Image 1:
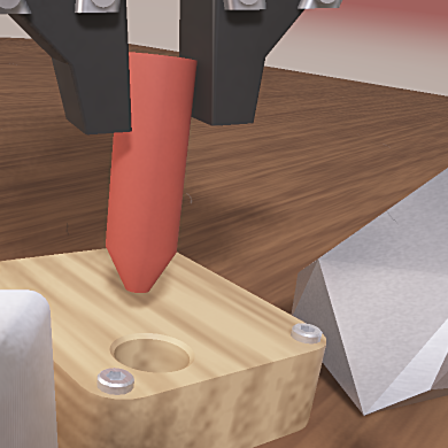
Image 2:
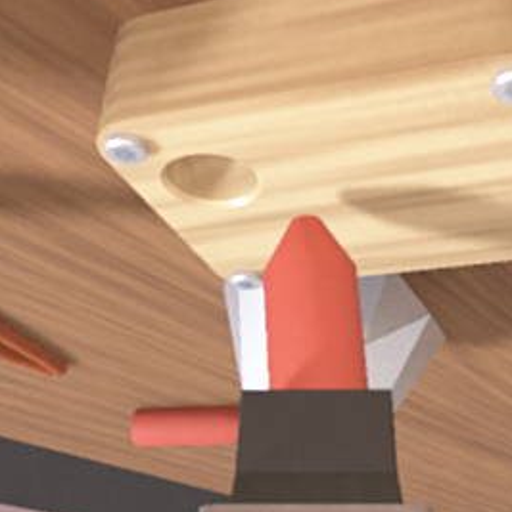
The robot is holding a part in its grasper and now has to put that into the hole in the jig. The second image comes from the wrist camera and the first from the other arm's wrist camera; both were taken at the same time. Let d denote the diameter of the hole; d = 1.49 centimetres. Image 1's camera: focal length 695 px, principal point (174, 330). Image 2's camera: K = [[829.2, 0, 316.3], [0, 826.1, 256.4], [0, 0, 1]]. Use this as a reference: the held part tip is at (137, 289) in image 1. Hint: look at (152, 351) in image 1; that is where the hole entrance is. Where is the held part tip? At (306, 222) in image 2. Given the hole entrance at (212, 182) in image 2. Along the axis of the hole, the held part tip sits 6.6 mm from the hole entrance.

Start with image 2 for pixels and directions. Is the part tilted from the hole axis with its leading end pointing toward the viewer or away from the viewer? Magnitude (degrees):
toward, 1°

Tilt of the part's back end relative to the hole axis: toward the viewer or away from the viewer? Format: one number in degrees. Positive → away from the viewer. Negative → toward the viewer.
1

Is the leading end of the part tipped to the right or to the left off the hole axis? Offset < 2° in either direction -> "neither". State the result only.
left

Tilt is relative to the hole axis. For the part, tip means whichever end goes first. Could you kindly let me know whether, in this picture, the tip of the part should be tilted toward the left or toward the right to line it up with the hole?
The tip should be tilted toward the right.

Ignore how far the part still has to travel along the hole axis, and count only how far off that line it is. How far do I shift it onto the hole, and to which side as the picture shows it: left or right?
15.6 mm to the left

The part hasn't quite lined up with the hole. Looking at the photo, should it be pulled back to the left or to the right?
It should be pulled back to the left.

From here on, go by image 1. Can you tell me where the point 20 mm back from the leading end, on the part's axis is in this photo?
(146, 193)

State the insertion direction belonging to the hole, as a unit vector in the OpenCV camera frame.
[-0.11, 0.90, 0.42]

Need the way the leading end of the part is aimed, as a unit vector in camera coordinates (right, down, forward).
[-0.10, 0.94, 0.33]

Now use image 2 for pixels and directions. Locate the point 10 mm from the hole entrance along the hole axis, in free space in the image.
(206, 236)

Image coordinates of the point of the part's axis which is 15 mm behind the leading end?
(312, 309)

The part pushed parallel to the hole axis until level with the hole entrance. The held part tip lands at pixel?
(307, 187)

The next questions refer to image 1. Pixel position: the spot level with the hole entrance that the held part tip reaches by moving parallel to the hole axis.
(134, 318)
